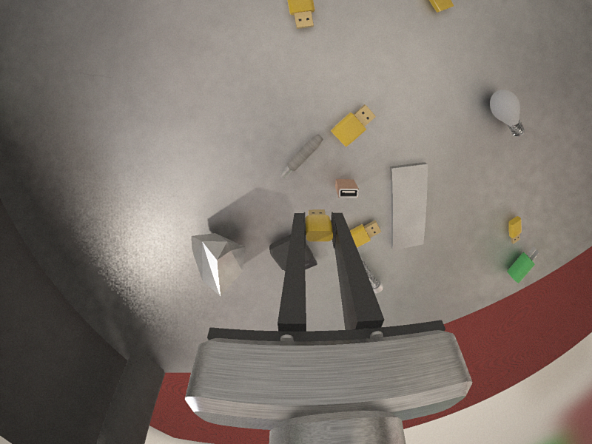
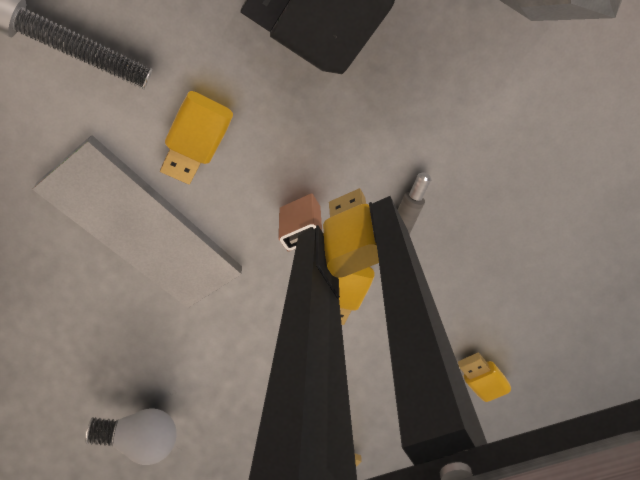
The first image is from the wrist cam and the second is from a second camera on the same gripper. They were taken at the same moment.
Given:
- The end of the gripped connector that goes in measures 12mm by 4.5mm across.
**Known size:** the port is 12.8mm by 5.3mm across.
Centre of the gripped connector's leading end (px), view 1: (316, 212)
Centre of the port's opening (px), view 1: (348, 193)
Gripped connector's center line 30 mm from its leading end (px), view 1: (319, 233)
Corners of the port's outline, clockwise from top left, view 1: (340, 189), (357, 190), (356, 196), (340, 196)
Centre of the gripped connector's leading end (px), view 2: (346, 199)
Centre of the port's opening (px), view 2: (300, 237)
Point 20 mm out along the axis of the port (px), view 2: (301, 272)
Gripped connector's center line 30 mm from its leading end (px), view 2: (354, 255)
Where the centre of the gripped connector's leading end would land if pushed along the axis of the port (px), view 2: (345, 187)
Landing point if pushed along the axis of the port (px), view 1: (315, 207)
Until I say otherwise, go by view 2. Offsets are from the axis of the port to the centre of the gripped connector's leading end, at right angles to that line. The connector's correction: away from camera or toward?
Away from the camera.
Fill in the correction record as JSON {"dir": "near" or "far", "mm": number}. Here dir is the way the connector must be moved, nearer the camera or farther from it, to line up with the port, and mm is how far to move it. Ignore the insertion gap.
{"dir": "far", "mm": 20.7}
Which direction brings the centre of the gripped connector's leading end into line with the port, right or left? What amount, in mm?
Left, 17.7 mm
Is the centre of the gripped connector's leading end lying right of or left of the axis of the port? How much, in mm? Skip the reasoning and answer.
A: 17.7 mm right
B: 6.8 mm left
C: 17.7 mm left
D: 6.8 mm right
A
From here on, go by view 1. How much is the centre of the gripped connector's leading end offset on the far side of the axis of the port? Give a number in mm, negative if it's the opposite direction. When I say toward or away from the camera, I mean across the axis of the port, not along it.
4.8
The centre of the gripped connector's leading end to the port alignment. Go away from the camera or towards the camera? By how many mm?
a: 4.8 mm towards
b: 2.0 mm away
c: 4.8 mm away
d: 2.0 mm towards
a
